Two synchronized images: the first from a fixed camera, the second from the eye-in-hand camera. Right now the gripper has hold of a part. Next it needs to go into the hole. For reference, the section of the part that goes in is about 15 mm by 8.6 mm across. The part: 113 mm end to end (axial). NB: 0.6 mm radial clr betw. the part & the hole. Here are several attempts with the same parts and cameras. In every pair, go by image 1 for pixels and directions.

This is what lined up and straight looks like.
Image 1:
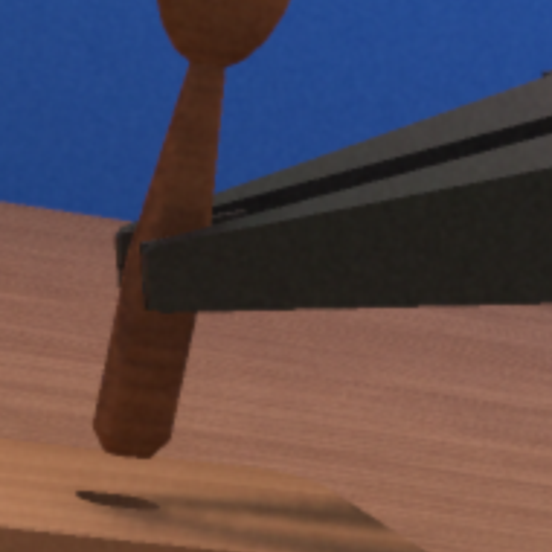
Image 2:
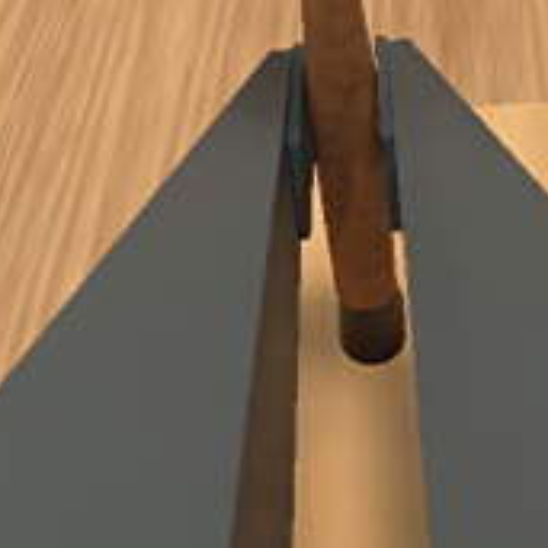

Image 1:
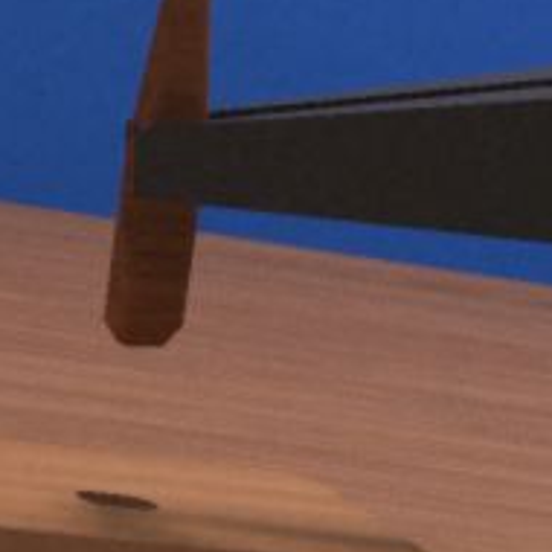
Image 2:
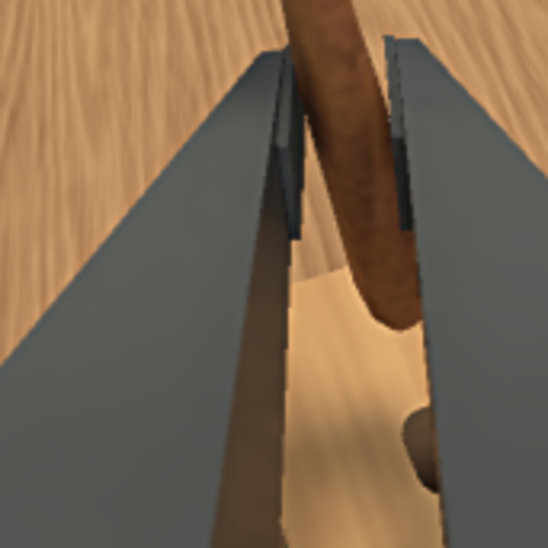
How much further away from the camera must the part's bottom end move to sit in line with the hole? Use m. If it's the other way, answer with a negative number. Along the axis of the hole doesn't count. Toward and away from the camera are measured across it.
0.0039

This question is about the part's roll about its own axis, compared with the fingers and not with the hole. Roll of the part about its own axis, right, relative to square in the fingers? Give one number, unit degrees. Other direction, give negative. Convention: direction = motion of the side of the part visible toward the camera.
19
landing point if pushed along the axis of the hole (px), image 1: (107, 503)
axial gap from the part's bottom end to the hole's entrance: 0.0302 m

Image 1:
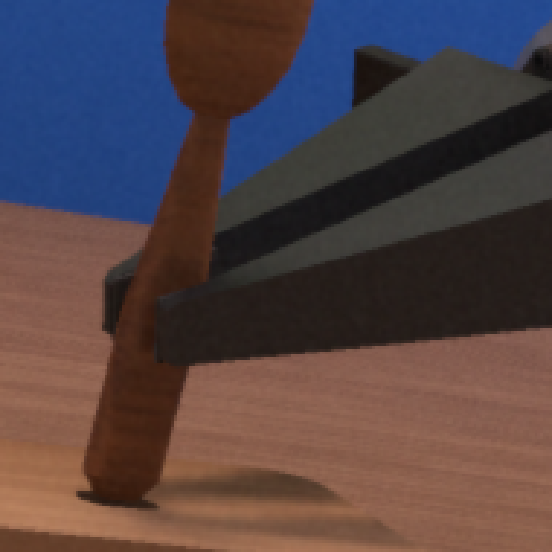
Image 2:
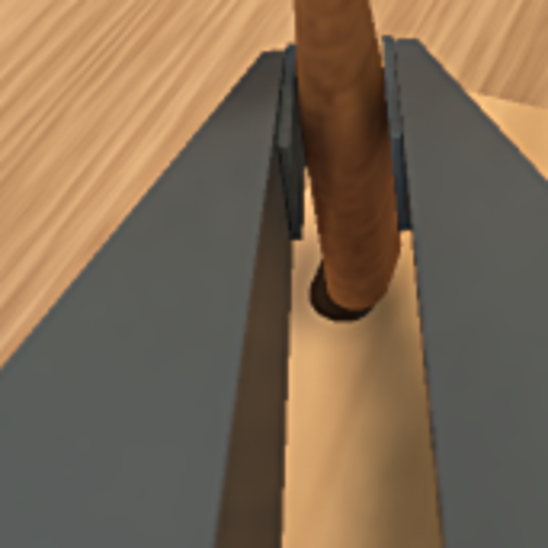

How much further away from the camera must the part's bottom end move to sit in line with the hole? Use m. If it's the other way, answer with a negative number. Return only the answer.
-0.0026

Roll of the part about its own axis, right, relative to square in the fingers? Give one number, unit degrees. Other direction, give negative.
-19
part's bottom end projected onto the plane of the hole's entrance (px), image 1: (115, 497)
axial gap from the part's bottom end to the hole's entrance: 0.0004 m

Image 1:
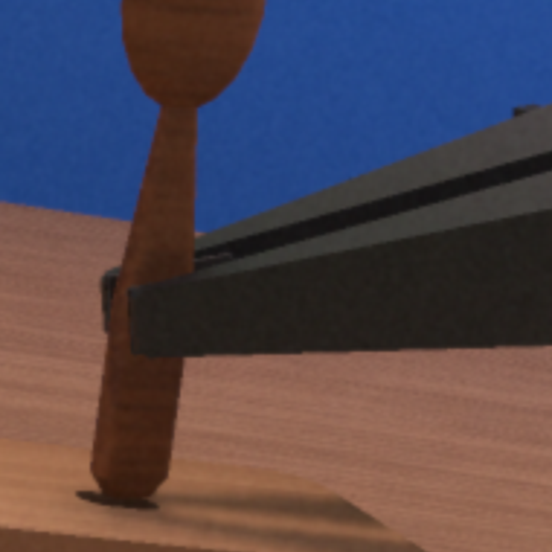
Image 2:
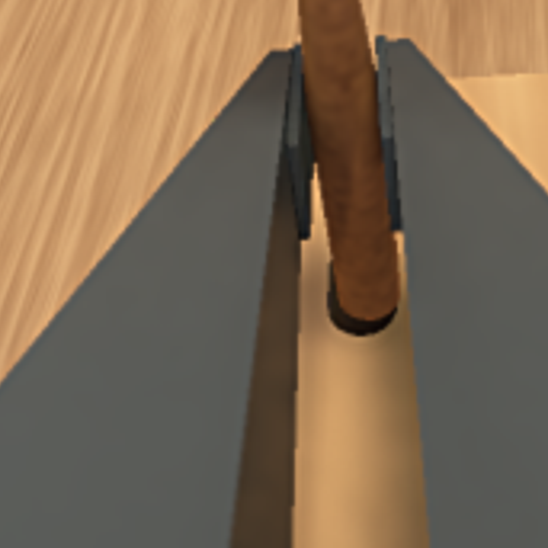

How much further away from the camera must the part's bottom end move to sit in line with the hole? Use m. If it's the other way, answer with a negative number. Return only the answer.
-0.0021

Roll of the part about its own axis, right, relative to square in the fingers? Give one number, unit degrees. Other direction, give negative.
0
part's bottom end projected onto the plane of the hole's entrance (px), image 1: (125, 499)
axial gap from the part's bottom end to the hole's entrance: 0.0010 m

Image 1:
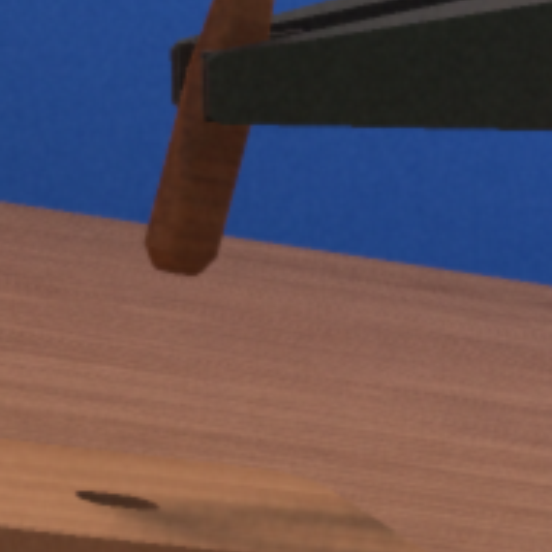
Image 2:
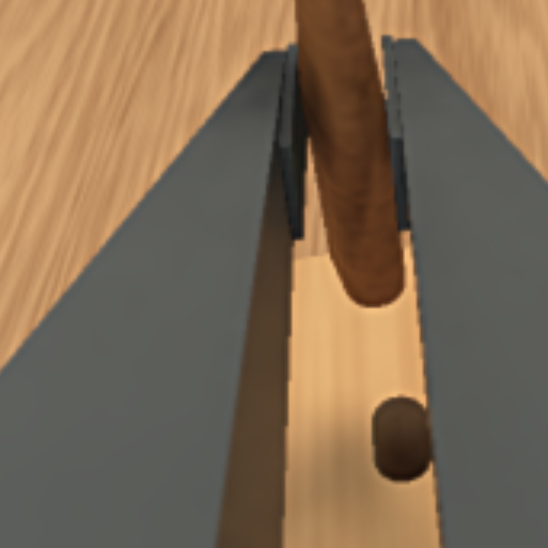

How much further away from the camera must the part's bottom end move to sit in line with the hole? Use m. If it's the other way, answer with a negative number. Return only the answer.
0.0009

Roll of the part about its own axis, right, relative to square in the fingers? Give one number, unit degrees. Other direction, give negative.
18
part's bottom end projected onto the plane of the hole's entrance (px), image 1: (126, 503)
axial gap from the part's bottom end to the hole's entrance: 0.0438 m

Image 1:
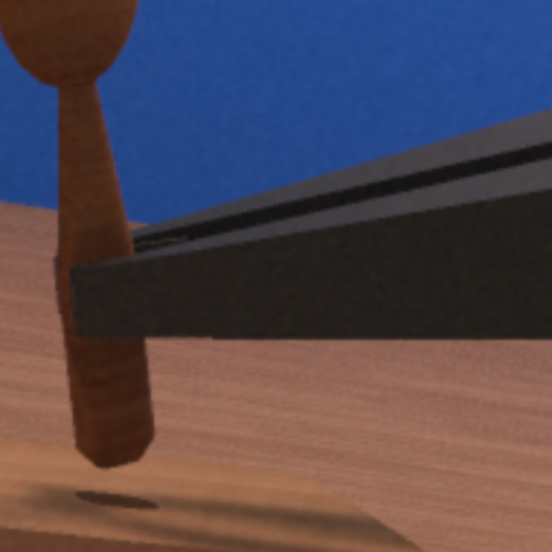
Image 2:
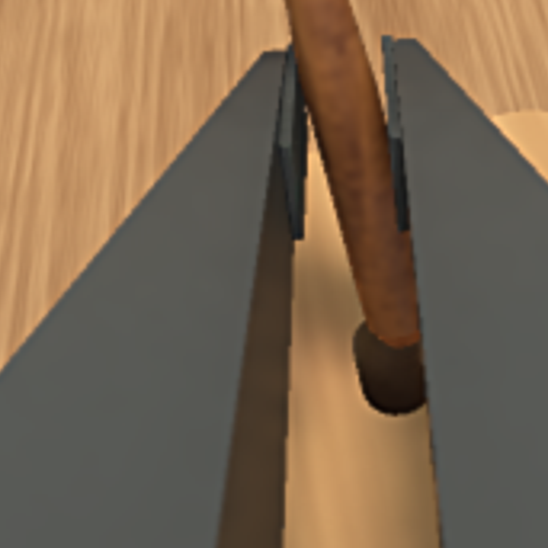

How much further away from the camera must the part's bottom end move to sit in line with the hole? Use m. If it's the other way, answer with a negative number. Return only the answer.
-0.0013

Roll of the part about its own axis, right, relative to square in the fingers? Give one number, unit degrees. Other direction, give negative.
9
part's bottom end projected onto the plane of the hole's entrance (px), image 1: (110, 497)
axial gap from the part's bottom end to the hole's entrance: 0.0071 m
